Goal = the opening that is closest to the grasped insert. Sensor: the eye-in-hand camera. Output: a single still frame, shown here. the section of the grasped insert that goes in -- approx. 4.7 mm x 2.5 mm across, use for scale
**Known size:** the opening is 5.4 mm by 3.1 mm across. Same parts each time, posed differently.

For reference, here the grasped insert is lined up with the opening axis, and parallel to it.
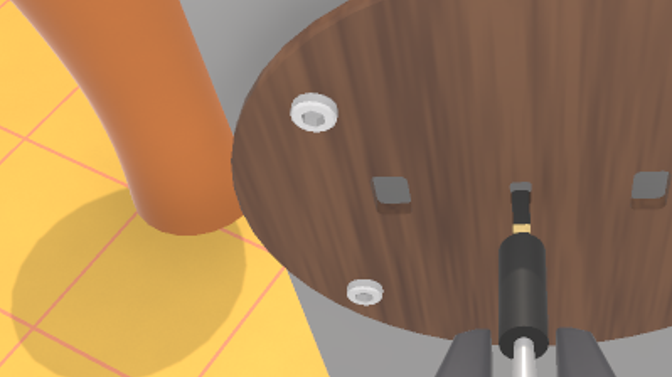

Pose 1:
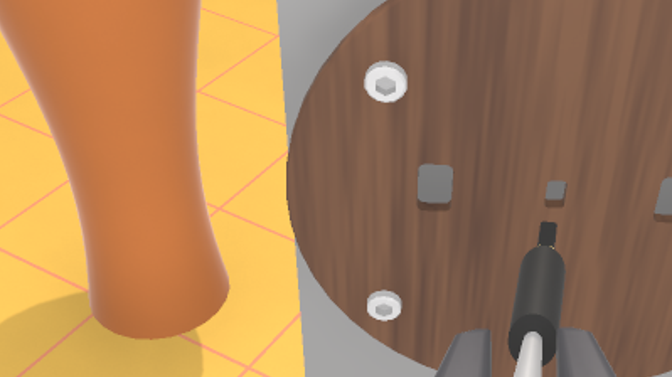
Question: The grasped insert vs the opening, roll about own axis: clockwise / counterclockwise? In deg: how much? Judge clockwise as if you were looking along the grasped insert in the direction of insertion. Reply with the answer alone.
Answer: 2 degrees counterclockwise

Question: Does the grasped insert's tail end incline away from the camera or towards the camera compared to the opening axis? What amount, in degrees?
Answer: 5 degrees towards

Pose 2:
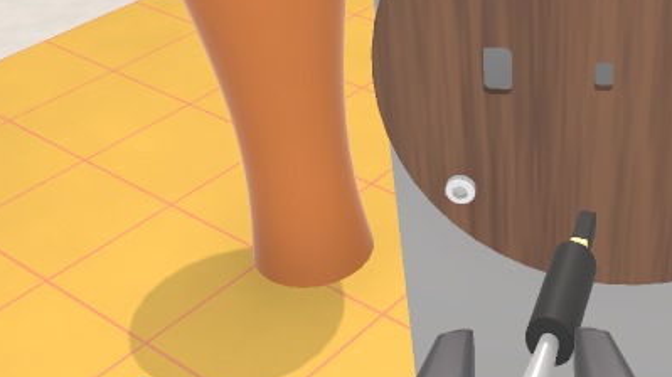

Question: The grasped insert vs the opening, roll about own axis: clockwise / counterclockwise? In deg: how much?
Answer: 1 degree clockwise

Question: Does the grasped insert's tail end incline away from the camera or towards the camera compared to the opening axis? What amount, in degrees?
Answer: 6 degrees away

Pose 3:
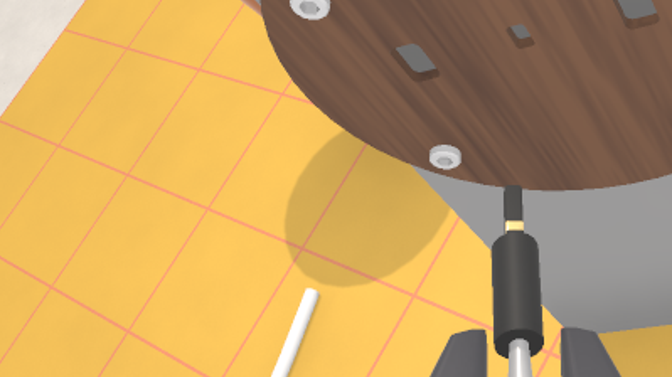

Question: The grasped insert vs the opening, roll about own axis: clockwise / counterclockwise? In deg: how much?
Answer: 26 degrees clockwise

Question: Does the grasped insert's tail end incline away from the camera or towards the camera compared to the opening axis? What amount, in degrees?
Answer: 2 degrees towards

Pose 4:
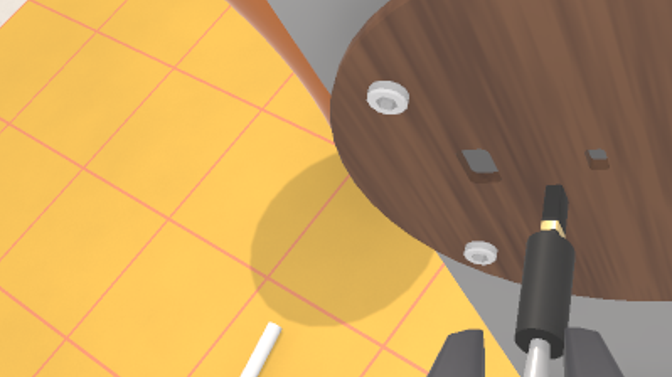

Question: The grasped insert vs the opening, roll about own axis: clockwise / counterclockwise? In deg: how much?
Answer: 0 degrees

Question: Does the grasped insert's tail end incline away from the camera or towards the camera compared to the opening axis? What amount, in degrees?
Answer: 0 degrees

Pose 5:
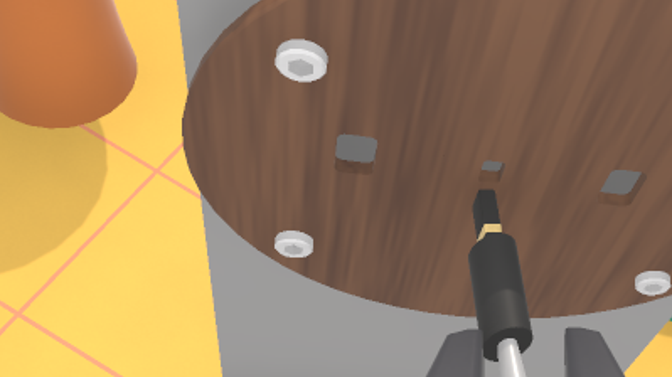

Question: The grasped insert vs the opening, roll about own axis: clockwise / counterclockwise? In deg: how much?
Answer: 3 degrees clockwise

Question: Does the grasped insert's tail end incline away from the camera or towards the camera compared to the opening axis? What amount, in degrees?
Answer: 3 degrees towards

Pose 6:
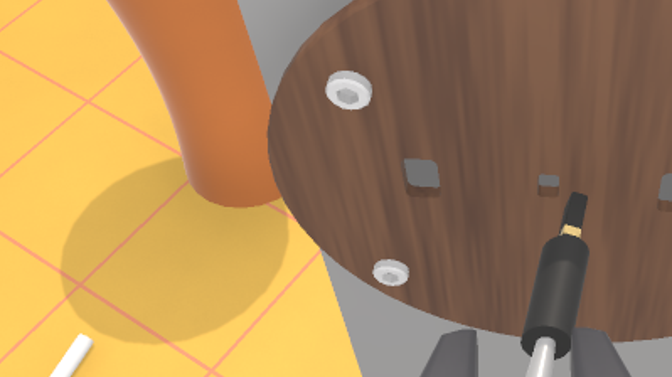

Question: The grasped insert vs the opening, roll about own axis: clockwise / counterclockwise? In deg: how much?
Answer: 13 degrees clockwise

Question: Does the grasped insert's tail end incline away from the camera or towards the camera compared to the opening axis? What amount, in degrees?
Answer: 0 degrees

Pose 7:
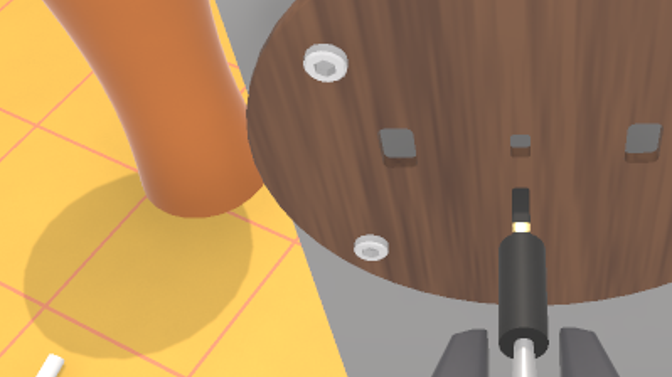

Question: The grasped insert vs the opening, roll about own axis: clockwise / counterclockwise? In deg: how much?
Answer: 0 degrees

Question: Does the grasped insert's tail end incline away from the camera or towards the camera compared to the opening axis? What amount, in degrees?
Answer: 2 degrees away
